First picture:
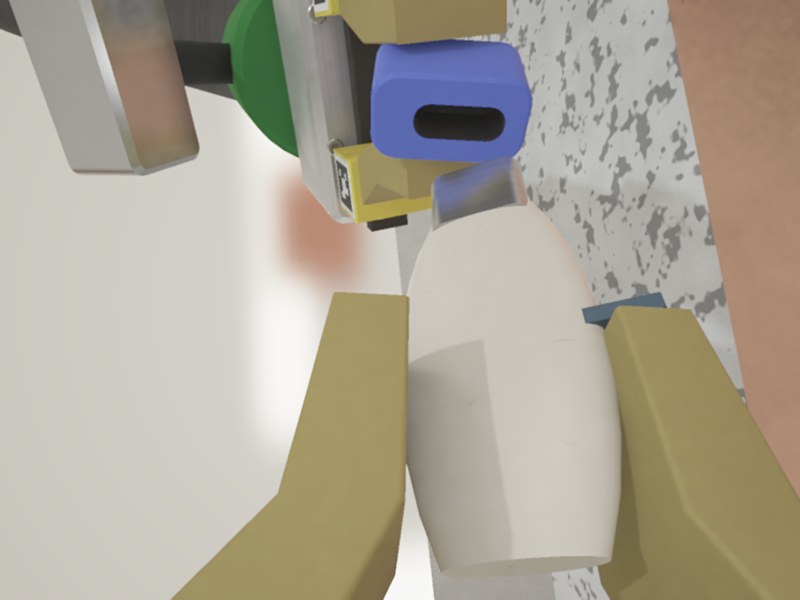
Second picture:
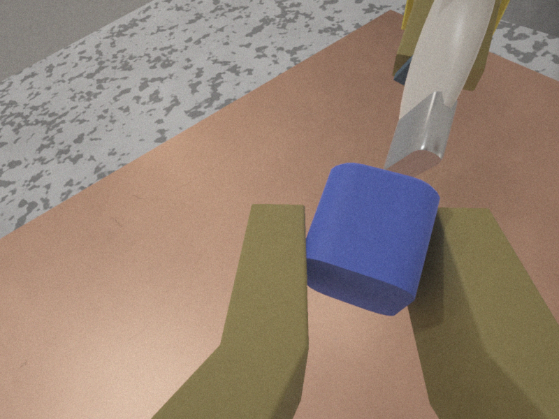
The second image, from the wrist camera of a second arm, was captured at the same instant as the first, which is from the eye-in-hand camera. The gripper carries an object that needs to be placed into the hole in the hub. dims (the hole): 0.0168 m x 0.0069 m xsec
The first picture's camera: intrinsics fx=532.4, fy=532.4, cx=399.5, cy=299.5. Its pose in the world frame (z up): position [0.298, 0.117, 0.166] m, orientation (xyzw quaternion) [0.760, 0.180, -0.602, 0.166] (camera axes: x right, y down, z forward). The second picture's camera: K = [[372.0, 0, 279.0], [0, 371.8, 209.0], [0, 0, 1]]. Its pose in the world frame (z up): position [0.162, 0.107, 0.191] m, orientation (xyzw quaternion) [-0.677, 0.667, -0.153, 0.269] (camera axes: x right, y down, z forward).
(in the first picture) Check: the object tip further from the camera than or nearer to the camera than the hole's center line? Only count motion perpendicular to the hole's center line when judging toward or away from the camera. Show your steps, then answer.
The first picture: leading end at [475, 178], hole at [459, 123]
The second picture: leading end at [409, 167], hole at [376, 210]
Let g be the gap along the axis, d the offset away from the first picture's camera, and s the offset to the right in the first picture
s ≈ 1.8 mm
In the first picture it looks 9.4 mm out along the axis: 0.49 g + 0.87 d - 0.02 s = 9.4
In the second picture it looks 9.9 mm out along the axis: 0.92 g - 0.08 d - 0.38 s = 9.9
Solving: g = 11.9 mm, d = 4.2 mm
Answer: further
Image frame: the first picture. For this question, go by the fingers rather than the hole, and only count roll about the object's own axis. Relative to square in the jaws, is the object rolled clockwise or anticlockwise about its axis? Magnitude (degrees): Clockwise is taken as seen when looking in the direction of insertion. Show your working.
Across its leading end, its midline runs from [434, 190] to [518, 165]
Square in the fingers, that would run from [432, 176] to [518, 180]
So it's rolled about 24° anticlockwise
Answer: anticlockwise, 24 degrees
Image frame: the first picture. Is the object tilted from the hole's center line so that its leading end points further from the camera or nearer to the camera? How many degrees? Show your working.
Leading end at [475, 178]
50 mm back along its center line: [507, 444]
If it were straight, that would be at [507, 444]
The difference has a component of 0.0 px nearer to the camera
At about 4.37 px/mm, that's 0.0 / 4.37 = 0.0 mm
Its back end leans asin(0.0 / 50) = 0° that way
Answer: 0 degrees
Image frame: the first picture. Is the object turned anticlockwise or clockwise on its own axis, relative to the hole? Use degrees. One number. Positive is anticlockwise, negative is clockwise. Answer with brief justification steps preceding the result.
Across its leading end, its midline runs from [434, 190] to [518, 165]
Matched to the hole, that would run from [432, 176] to [518, 180]
So it's rolled about 24° anticlockwise
Answer: 24
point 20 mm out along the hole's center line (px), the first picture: [465, 188]
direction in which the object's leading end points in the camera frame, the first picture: [0.03, -0.73, 0.68]
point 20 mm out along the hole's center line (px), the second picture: [404, 121]
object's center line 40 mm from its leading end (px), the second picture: [452, 20]
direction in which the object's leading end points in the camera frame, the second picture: [-0.35, 0.88, -0.31]
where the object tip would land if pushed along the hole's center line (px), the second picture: [394, 220]
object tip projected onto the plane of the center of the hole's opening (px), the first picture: [471, 141]
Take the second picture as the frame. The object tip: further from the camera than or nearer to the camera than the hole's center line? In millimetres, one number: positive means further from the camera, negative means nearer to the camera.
2.8
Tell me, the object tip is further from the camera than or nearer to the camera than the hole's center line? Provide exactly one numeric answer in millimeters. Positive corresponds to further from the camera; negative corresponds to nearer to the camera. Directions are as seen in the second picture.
2.8
